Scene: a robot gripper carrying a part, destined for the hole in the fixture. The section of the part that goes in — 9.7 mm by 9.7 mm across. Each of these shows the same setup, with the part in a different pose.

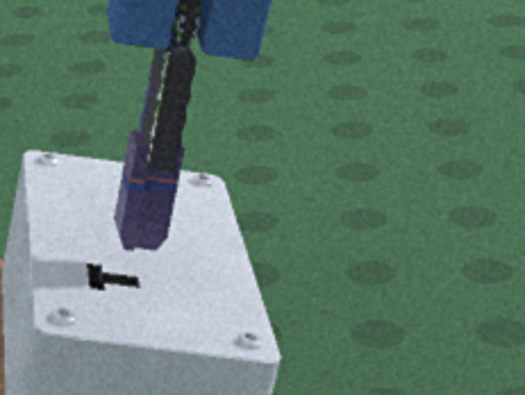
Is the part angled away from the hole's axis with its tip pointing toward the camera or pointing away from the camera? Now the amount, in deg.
Toward, 7°

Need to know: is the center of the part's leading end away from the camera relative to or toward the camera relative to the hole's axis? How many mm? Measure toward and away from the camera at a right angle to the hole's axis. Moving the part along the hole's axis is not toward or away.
Away, 4 mm

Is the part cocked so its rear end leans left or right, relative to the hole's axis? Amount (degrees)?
Left, 1°

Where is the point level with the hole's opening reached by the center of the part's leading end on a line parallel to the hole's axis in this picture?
(132, 273)

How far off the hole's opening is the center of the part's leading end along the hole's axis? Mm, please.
6 mm

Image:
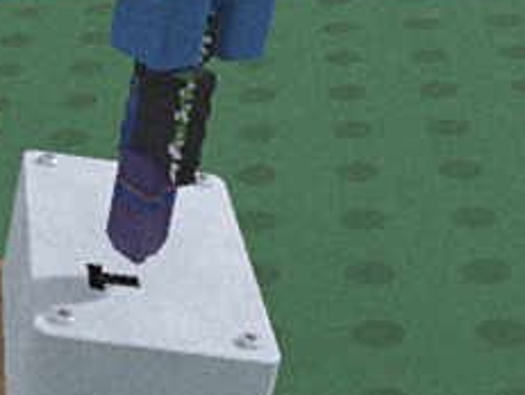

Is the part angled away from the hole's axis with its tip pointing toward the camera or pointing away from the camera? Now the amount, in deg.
Toward, 1°

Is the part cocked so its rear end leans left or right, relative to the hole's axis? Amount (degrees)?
0°

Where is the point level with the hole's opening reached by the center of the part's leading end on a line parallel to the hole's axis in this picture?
(132, 282)

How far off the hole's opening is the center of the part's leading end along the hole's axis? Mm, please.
6 mm

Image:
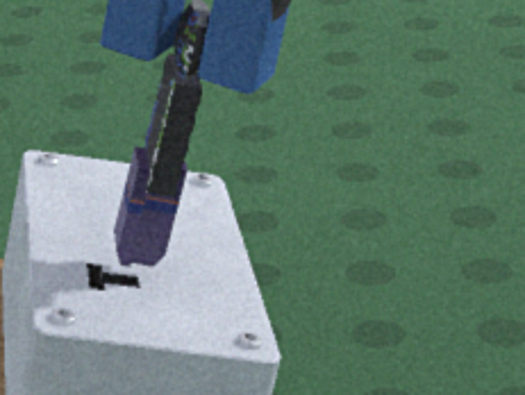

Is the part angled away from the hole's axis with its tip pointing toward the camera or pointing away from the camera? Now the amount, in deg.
Toward, 1°

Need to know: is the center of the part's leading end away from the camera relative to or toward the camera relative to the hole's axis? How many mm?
Away, 4 mm

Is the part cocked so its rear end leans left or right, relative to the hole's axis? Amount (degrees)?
Right, 3°

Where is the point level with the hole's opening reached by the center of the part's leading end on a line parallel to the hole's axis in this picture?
(133, 274)

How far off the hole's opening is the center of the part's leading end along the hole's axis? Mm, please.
3 mm

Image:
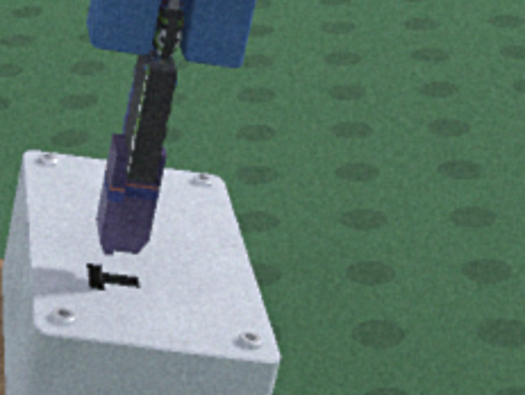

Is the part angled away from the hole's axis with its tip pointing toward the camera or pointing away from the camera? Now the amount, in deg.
0°

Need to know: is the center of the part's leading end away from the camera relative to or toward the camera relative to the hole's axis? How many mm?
0 mm

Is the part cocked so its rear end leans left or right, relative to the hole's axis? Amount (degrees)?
0°

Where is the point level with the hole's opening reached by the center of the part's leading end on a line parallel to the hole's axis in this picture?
(113, 279)

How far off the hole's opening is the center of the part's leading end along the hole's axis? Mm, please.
7 mm

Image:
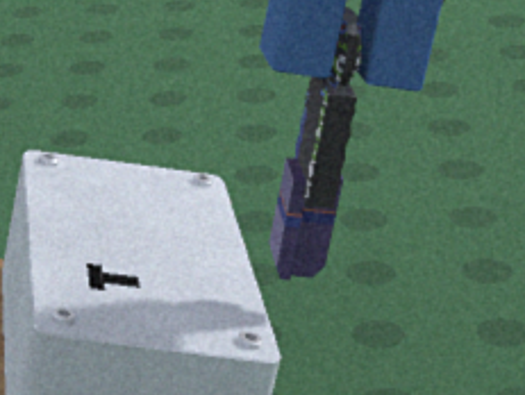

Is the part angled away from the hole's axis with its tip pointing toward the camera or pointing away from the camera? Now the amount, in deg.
Away, 1°

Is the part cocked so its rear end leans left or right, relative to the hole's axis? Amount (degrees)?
Left, 2°

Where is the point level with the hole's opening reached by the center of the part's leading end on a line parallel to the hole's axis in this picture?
(285, 310)

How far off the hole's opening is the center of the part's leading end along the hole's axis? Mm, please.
8 mm

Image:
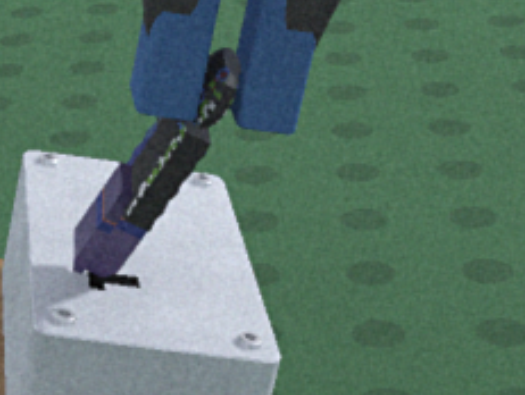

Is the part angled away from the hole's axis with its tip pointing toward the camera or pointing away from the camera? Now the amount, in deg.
Away, 8°

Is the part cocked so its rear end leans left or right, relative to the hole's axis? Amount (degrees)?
Right, 20°

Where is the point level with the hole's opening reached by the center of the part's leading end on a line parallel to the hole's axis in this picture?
(86, 274)

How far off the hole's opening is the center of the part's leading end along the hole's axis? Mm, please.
2 mm

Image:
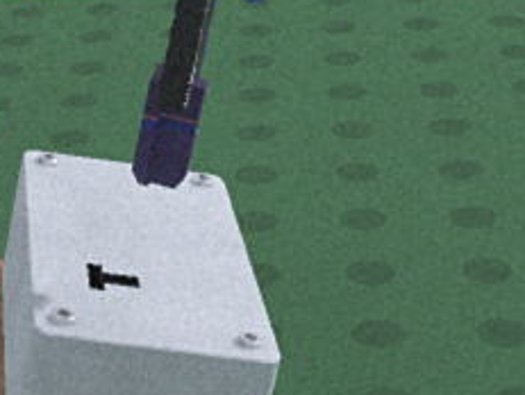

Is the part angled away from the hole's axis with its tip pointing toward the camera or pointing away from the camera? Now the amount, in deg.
Away, 1°

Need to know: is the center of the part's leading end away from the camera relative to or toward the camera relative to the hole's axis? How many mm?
Toward, 1 mm

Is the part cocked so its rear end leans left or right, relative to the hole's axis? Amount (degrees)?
0°

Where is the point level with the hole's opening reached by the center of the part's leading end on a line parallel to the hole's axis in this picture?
(137, 285)

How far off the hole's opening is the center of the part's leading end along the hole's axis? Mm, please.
22 mm

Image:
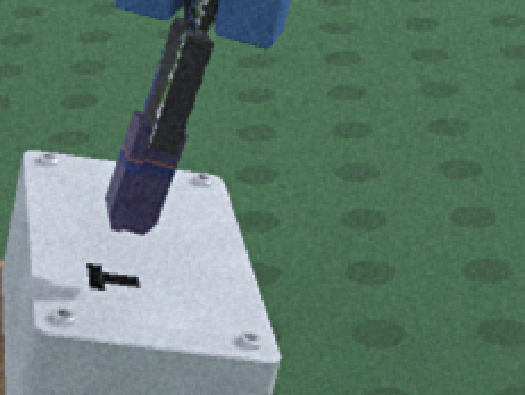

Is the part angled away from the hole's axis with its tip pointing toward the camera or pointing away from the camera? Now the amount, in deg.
Toward, 9°

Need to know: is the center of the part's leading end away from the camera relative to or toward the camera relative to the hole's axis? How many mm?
Toward, 2 mm

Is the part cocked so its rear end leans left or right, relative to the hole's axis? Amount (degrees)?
Right, 7°

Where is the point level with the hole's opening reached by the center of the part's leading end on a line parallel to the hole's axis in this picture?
(114, 285)

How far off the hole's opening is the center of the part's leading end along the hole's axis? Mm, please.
12 mm
